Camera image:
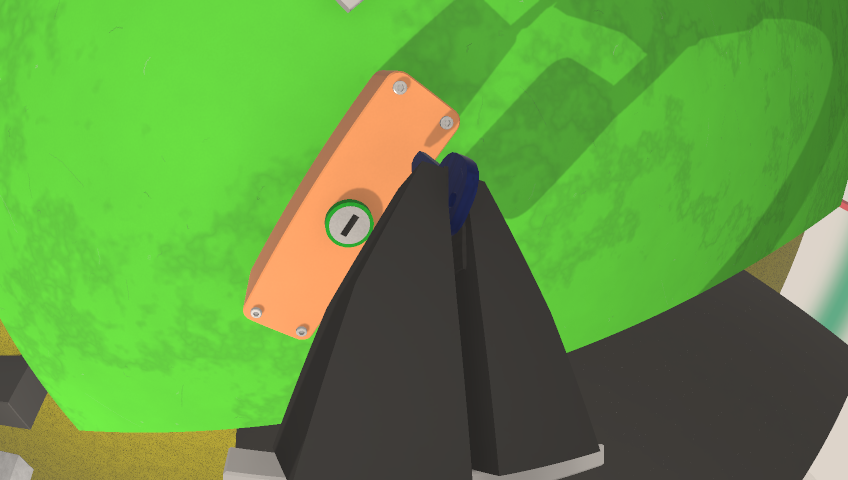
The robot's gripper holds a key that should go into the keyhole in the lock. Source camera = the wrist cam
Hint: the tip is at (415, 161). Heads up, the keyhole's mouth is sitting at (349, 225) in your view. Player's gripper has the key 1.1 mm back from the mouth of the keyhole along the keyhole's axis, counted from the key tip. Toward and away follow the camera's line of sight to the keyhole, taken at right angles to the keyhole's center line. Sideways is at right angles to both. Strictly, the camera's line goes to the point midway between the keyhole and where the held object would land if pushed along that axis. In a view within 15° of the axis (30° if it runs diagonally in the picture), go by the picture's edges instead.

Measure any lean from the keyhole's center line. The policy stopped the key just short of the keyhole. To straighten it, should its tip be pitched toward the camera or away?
Its tip should be pitched toward the camera.

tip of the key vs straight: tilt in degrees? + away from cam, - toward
+2°

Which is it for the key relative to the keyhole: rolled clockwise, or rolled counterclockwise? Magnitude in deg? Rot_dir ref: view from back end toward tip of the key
counterclockwise, 16°

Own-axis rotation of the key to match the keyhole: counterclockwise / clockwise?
clockwise

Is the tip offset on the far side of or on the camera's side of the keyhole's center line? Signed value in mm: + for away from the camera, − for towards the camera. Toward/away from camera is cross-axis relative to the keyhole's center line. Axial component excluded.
-8.8

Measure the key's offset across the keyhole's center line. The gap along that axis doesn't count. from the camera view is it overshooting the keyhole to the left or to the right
to the right

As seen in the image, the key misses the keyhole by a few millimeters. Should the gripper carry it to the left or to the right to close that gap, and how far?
To the left, 30.9 mm

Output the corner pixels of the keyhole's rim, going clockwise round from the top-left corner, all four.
(353, 213), (359, 217), (345, 237), (340, 233)

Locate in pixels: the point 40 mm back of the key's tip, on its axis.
(455, 199)

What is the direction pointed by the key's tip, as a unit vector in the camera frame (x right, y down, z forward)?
[-0.27, -0.40, 0.88]

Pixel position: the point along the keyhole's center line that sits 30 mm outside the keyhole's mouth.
(362, 269)

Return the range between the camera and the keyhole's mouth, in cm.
13.0 cm

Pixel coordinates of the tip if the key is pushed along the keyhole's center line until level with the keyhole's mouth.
(414, 160)

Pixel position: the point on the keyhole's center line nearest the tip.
(350, 226)
